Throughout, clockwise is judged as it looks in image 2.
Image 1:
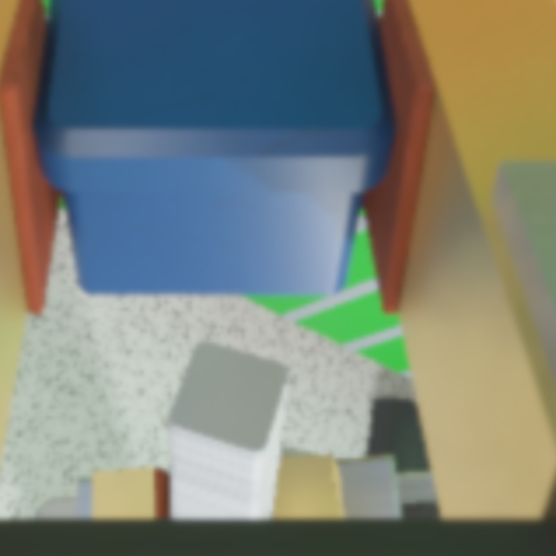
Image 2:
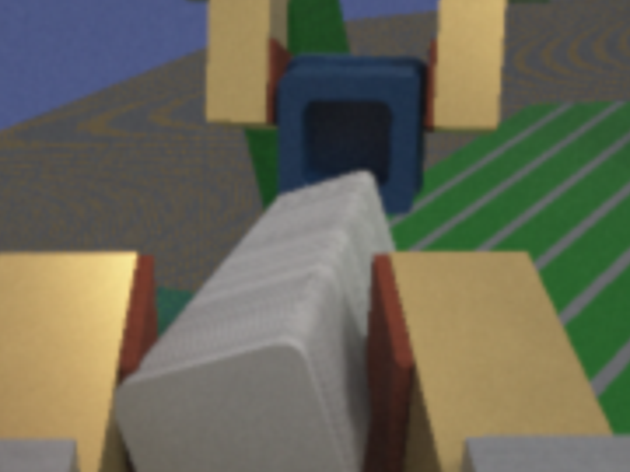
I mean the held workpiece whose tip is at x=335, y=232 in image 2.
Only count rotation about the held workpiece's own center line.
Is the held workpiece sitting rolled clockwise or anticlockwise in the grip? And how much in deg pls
anticlockwise, 18°
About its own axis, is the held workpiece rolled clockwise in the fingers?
no
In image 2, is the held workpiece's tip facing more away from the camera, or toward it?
away
